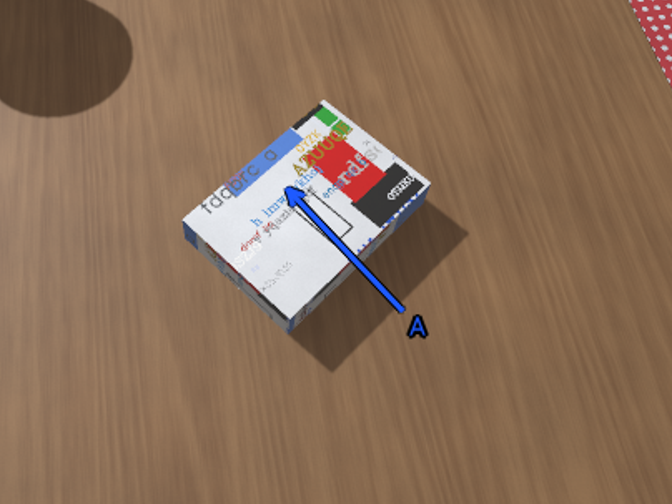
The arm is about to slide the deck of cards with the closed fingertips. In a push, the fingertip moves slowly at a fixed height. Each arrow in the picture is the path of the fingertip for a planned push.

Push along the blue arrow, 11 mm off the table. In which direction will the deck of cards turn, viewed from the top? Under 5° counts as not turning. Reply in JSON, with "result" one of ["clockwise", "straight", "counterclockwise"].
{"result": "straight"}
